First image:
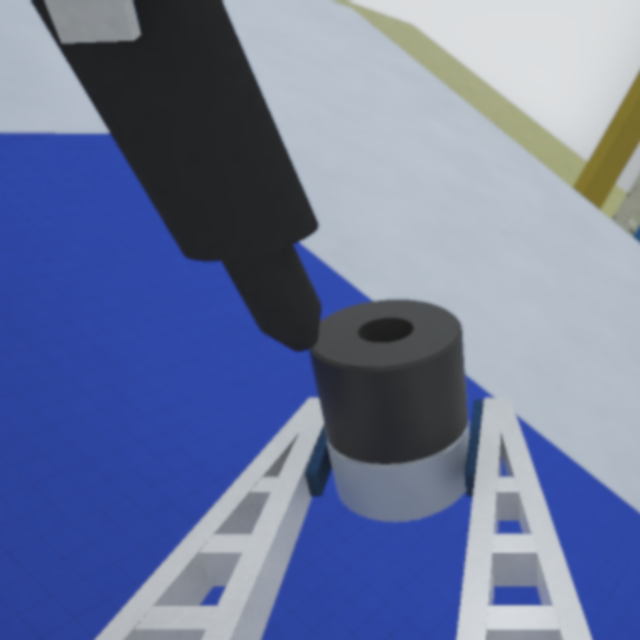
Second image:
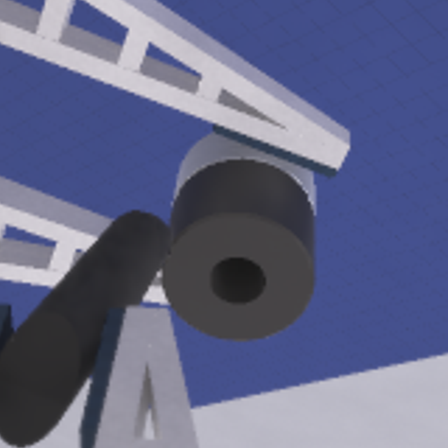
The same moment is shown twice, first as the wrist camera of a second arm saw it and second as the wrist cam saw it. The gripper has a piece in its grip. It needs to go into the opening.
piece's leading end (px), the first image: [304, 342]
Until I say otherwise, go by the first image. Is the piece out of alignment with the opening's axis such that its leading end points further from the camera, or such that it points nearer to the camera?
further
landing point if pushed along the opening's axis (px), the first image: [312, 382]
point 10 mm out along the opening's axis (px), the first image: [376, 253]
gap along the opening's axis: 5 mm
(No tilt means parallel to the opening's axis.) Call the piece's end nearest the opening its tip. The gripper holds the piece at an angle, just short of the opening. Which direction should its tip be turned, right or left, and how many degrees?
Left, 12 degrees
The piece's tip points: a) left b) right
b
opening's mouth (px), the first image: [386, 329]
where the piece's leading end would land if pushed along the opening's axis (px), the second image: [155, 208]
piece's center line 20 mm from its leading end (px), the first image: [214, 168]
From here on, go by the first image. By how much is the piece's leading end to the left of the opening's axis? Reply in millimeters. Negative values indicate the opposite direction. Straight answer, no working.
9
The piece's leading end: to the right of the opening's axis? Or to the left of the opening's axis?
left
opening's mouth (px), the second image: [237, 280]
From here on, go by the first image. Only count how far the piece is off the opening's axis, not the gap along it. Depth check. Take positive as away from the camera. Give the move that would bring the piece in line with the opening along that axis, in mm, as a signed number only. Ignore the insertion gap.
+10
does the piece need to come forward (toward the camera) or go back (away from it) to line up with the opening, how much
back, 10 mm
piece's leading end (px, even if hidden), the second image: [151, 230]
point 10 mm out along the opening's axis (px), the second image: [233, 328]
